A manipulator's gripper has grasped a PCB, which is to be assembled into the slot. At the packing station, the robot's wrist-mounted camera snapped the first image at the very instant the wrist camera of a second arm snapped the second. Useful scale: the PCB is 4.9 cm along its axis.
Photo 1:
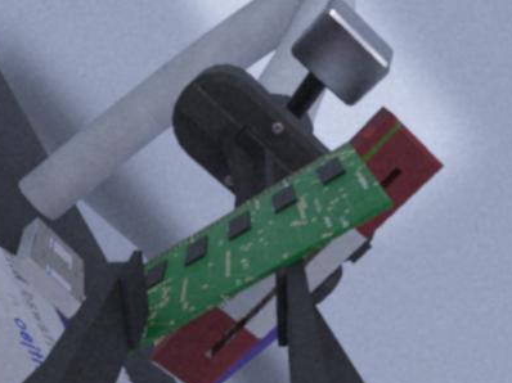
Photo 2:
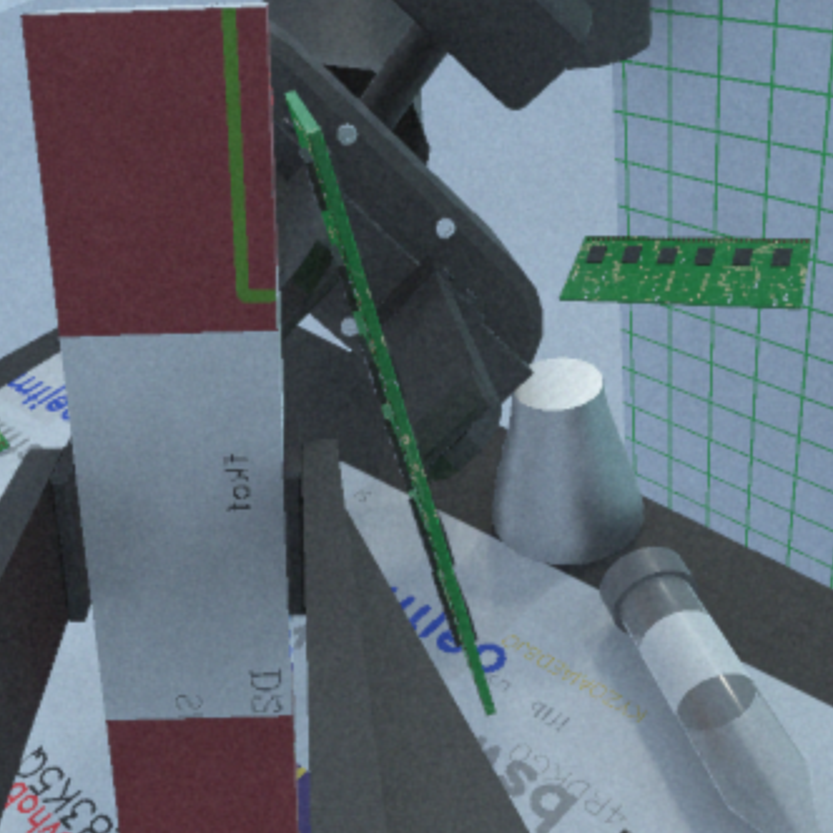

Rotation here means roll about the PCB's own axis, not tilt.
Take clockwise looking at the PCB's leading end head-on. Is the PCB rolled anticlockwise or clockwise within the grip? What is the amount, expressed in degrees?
29.9° clockwise

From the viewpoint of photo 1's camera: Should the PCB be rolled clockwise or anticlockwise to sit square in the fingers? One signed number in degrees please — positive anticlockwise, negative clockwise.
-29.9
